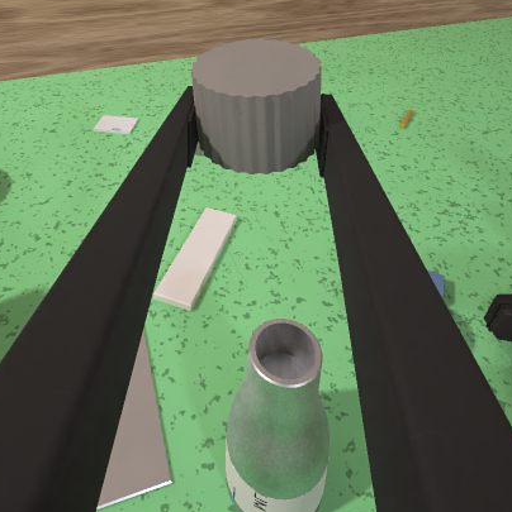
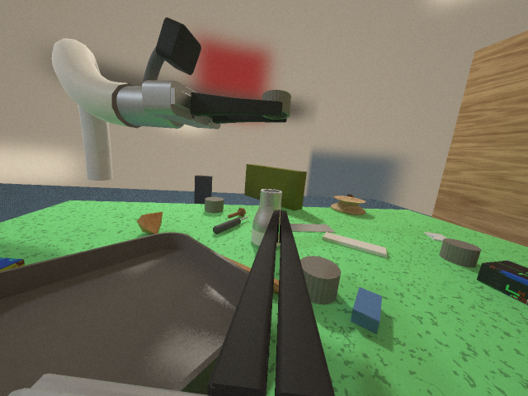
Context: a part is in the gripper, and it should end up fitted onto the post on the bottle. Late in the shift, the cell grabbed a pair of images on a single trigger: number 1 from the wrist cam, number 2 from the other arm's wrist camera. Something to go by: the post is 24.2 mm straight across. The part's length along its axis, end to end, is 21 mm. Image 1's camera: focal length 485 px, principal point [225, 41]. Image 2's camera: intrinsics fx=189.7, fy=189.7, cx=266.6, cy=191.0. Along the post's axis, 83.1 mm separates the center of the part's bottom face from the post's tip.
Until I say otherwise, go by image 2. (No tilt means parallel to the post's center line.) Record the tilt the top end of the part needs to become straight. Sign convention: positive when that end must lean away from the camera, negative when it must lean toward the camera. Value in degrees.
-6°

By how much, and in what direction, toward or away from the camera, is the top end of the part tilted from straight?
6° away from the camera

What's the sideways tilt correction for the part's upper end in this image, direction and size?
Right, 3°

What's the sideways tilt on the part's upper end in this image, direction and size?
Left, 3°

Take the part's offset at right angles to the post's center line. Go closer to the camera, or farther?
Closer.

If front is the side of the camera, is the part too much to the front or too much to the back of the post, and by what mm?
Too much to the back, 13.6 mm.
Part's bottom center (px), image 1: [258, 135]
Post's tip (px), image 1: [285, 349]
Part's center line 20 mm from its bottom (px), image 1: [255, 66]
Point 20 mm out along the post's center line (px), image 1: [289, 303]
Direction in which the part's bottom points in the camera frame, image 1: [0.06, 0.92, 0.40]
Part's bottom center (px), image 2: [275, 115]
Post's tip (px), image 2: [271, 190]
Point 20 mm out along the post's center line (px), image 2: [273, 173]
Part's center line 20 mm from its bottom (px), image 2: [276, 96]
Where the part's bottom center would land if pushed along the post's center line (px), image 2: [269, 188]
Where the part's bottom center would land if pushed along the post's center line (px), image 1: [246, 363]
